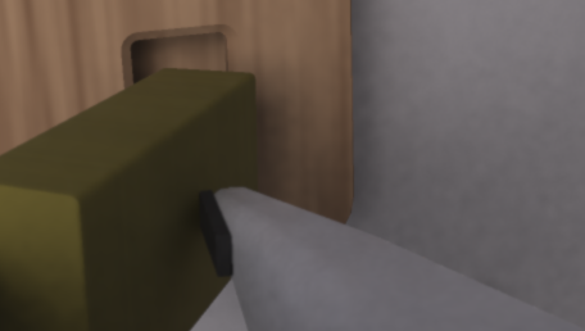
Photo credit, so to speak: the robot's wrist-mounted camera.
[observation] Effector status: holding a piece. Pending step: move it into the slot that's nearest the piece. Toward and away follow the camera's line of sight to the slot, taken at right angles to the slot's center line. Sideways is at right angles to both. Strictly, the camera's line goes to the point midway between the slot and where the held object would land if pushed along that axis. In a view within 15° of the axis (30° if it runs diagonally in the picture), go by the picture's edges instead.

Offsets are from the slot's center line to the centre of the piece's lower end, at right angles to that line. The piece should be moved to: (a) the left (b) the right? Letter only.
a
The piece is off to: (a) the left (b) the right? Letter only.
b
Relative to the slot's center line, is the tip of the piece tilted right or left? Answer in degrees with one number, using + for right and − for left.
28
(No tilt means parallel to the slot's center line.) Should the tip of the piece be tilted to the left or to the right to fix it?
The tip should be tilted to the left.
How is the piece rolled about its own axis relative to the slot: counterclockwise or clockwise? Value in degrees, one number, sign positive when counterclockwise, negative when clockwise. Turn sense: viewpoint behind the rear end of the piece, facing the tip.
-1
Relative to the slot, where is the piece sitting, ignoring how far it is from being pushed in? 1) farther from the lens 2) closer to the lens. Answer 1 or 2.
1
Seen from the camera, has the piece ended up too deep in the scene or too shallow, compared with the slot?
Too deep
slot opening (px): (185, 120)
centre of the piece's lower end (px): (210, 156)
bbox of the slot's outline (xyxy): [130, 33, 236, 203]
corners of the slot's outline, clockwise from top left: (130, 42), (228, 33), (236, 194), (143, 203)
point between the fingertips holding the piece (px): (101, 215)
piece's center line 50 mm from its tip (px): (69, 275)
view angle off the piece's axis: 29°
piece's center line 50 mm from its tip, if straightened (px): (275, 293)
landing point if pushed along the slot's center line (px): (197, 130)
